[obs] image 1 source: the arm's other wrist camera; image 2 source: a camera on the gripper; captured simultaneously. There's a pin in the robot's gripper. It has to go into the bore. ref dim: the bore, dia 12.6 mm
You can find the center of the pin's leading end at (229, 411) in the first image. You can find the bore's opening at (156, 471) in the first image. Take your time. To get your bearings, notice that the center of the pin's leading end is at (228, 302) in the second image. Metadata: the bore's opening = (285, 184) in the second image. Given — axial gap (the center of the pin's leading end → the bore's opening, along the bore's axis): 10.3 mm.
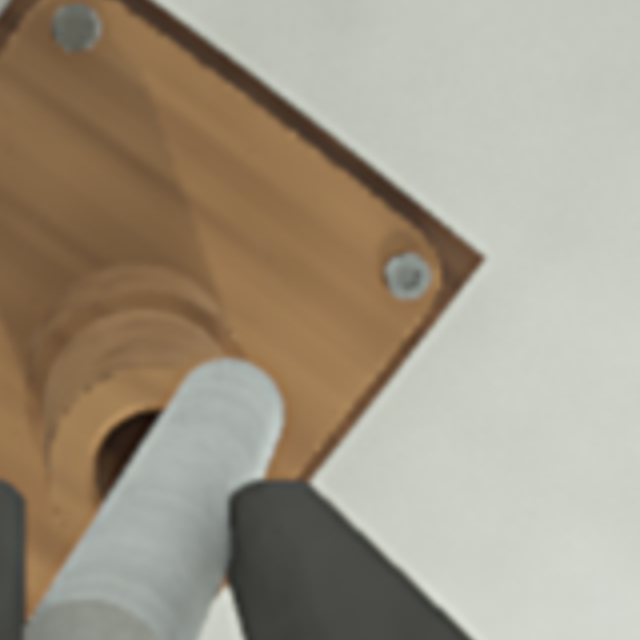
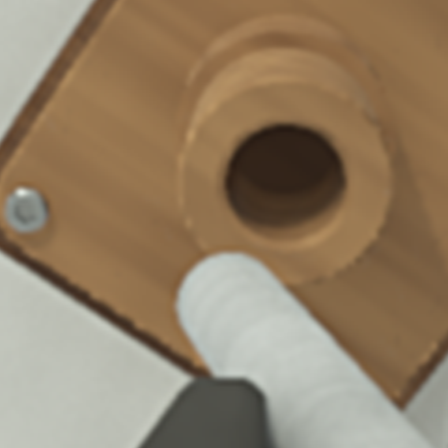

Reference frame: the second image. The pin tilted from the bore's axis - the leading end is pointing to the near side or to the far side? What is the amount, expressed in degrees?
far side, 0.9 degrees
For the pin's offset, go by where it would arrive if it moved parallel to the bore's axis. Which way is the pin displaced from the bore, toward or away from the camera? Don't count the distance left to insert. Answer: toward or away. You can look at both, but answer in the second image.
away
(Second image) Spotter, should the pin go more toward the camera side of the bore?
Yes
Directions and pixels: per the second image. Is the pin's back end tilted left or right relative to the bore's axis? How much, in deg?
right, 15.3 degrees
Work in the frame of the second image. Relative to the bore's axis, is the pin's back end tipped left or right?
right
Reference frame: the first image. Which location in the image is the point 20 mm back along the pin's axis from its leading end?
(192, 483)
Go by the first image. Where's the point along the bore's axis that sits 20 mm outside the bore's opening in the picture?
(173, 547)
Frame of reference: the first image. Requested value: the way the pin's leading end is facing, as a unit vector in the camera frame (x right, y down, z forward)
[0.26, -0.35, 0.90]
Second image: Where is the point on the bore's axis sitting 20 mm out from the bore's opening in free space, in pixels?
(287, 236)
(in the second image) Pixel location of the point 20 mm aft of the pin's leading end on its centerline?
(283, 373)
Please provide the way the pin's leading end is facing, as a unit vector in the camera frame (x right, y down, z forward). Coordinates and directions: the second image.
[-0.26, -0.37, 0.89]
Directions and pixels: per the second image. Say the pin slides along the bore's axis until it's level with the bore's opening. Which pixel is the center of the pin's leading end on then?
(231, 272)
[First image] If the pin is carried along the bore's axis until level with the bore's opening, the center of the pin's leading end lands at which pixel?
(216, 380)
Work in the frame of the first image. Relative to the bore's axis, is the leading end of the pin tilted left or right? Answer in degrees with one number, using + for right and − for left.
14.5
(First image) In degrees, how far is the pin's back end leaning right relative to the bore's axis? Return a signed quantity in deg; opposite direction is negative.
-14.5
